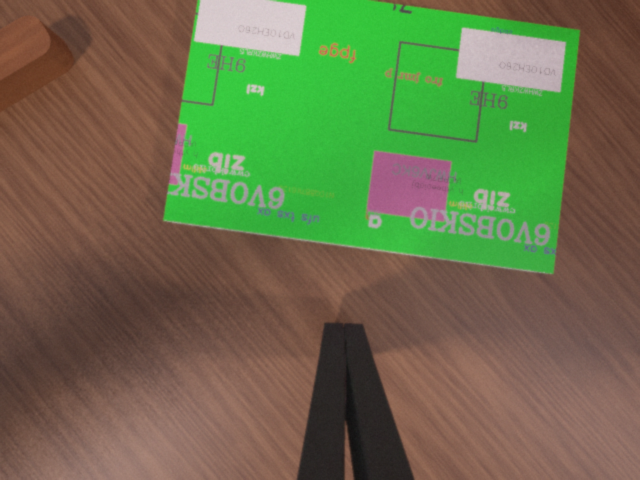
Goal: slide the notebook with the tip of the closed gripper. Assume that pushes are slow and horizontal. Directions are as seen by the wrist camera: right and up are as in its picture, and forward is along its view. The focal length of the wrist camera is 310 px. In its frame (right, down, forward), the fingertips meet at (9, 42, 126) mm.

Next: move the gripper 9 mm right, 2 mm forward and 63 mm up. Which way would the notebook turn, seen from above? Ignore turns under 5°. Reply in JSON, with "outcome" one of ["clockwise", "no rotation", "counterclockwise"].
{"outcome": "no rotation"}
